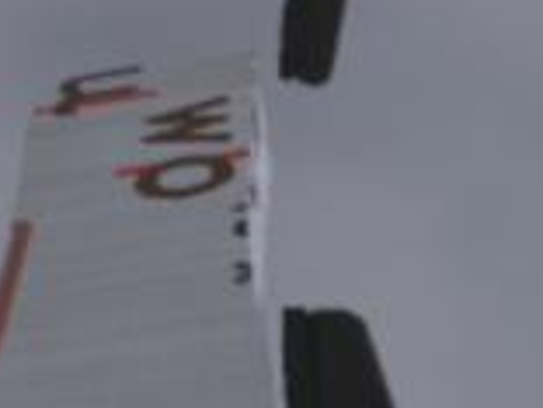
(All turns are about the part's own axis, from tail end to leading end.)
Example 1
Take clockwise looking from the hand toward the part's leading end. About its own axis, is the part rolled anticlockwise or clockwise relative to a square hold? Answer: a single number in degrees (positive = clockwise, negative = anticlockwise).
-10
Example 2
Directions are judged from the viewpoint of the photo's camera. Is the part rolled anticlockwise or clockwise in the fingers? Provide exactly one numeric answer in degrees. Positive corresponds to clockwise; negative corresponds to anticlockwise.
-10
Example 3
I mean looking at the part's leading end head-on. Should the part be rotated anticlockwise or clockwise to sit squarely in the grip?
Anticlockwise
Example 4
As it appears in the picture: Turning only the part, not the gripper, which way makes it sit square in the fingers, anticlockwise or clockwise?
Clockwise
